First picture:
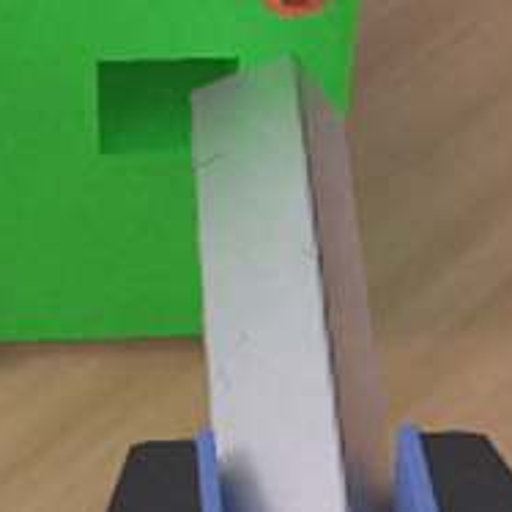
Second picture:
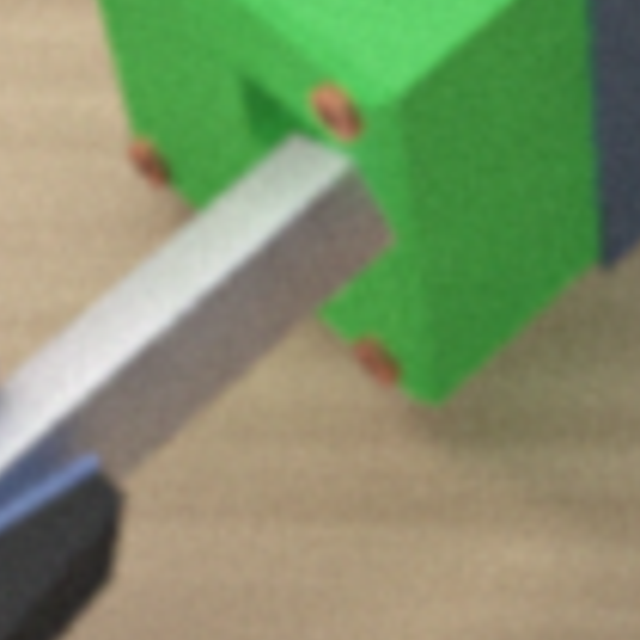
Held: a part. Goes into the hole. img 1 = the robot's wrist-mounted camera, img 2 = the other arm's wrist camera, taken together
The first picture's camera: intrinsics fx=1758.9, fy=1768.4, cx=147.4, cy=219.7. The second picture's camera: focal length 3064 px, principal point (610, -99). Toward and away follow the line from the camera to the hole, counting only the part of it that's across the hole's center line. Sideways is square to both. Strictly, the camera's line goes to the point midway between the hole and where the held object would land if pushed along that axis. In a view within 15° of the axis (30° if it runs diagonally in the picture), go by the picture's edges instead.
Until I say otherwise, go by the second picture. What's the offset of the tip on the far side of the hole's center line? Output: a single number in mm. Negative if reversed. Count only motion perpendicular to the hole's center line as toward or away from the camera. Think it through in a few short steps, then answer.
The second picture: tip at (345, 188), hole at (284, 134)
The first picture: tip at (266, 108), hole at (167, 107)
Let g be the gap along the axis, d the offset away from the second picture's camera, and s the offset downward in the second picture
s ≈ 7.3 mm
In the second picture it looks -1.1 mm out along the axis: 0.95 g + 0.31 d = -1.1
In the first picture it looks 8.2 mm across the axis (right is positive): -0.52 d + 0.85 s = 8.2
Solving: g = 0.1 mm, d = -3.8 mm
=> -3.8
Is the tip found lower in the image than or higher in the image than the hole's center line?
lower
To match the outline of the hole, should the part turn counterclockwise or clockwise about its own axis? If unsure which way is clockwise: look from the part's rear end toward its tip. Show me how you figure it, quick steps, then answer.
Across its tip, its midline runs from (322, 146) to (367, 229)
Matched to the hole, that would run from (340, 157) to (350, 218)
So it's rolled about 29° counterclockwise
=> clockwise
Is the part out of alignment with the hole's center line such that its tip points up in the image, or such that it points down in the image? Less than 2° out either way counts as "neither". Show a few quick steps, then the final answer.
Tip at (345, 188)
30 mm back along its center line: (94, 405)
If it were straight, that would be at (94, 405)
The difference has a component of 0.0 px down in the image
At about 11.61 px/mm, that's 0.0 / 11.61 = 0.0 mm
Its rear end leans asin(0.0 / 30) = 0° that way
=> neither
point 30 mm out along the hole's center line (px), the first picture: (183, 414)
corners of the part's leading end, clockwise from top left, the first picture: (184, 94), (294, 49), (345, 121), (239, 162)
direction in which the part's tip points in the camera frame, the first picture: [-0.03, -0.78, 0.63]
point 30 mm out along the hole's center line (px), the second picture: (33, 346)
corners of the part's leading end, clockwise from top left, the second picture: (292, 133), (353, 159), (398, 243), (337, 216)
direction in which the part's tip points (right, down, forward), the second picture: [0.69, -0.58, 0.43]
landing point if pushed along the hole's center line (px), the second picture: (346, 187)
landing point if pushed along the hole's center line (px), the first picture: (266, 106)
